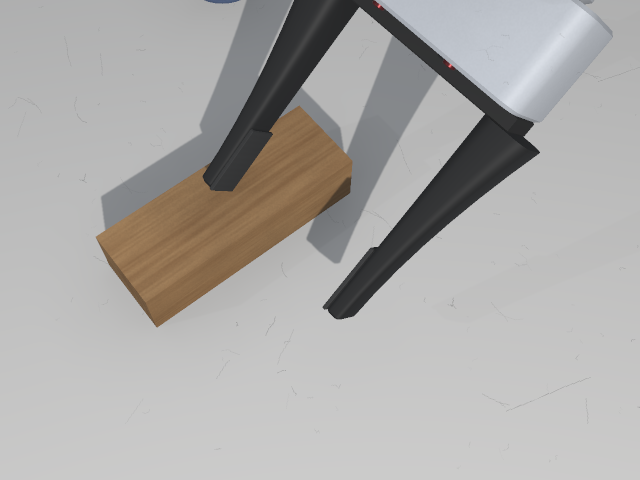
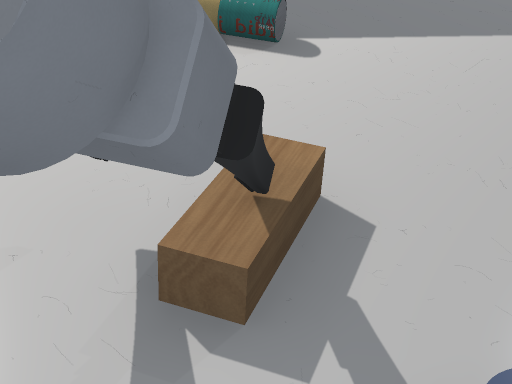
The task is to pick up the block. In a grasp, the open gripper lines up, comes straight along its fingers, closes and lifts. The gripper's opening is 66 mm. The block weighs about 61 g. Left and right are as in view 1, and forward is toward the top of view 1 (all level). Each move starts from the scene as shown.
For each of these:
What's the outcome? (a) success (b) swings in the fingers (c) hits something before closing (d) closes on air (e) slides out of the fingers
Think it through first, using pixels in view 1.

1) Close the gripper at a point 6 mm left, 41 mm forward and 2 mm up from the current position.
Open fingertips: [213, 104] and [316, 206]
Their height above the table: 36 mm
Way in: clear.
Between the pads: nothing. They close 4 mm to the side of it.
Answer: d

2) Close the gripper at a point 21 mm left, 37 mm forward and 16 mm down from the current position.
Open fingertips: [182, 138] and [279, 238]
Their height above the table: 17 mm
Way in: clear.
The fingers overlap it by 24 mm from their tips.
Width at the pads: 37 mm
Once gripped, the pads press on it head-on.
Weight: about 61 g
Center of mass: [229, 213]
The pads can hold that.
Answer: a

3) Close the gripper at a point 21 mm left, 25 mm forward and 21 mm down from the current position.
Open fingertips: [181, 166] and [278, 269]
Their height above the table: 13 mm
Way in: clear.
The fingers overlap it by 30 mm from their tips.
Width at the pads: 37 mm
Once gripped, the pads press on it head-on.
Weight: about 61 g
Center of mass: [229, 213]
The pads can hold that.
Answer: a
